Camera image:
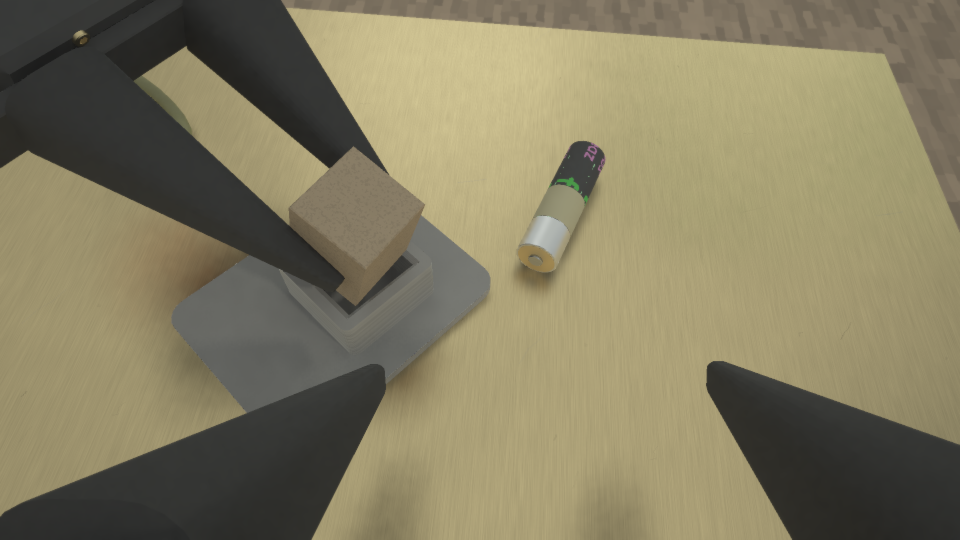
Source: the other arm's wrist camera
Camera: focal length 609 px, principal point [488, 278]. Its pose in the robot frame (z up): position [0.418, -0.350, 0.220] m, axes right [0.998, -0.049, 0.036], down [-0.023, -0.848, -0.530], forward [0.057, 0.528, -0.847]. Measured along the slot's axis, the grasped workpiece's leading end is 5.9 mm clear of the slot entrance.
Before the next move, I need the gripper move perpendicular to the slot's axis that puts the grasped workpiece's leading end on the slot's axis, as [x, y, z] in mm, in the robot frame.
[0.5, -0.1, 0.0]
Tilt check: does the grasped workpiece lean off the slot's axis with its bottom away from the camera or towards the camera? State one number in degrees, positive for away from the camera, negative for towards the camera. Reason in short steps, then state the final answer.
Bottom at [350, 252]
30 mm back along its center line: [356, 220]
If it were straight, that would be at [336, 200]
The difference has a component of 20.2 px towards the camera
At about 2.39 px/mm, that's 20.2 / 2.39 = 8.5 mm
Its upper end leans asin(8.5 / 30) = 16° that way, so its bottom points away from the camera
=> 16
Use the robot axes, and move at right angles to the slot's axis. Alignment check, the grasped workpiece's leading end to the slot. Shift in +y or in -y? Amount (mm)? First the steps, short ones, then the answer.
Move right ≈ 0.4 mm, along [0.96, 0.28, 0.00]
Move away from the camera ≈ -0.3 mm, along [-0.28, 0.96, 0.00]
y: 0.4 × 0.28 + -0.3 × 0.96 = -0.2 mm
=> 0.2 mm -y
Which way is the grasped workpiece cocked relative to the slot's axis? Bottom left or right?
left
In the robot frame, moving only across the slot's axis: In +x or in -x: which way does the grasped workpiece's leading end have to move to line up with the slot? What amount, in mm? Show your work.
Move right ≈ 0.4 mm, along [0.96, 0.28, 0.00]
Move away from the camera ≈ -0.3 mm, along [-0.28, 0.96, 0.00]
x: 0.4 × 0.96 + -0.3 × -0.28 = 0.5 mm
=> 0.5 mm +x
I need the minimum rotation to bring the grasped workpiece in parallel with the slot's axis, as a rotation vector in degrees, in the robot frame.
[-13, -13, 0]
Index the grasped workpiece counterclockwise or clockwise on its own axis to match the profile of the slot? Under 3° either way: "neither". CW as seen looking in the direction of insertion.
clockwise
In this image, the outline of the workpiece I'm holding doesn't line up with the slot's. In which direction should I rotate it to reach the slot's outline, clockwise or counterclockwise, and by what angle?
Clockwise, 10°.
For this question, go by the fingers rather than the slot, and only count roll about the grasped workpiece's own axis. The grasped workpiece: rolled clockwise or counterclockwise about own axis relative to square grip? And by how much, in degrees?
0°
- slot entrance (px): [354, 261]
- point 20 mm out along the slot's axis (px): [345, 230]
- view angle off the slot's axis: 35°
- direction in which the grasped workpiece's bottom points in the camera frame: [-0.27, 0.31, 0.91]
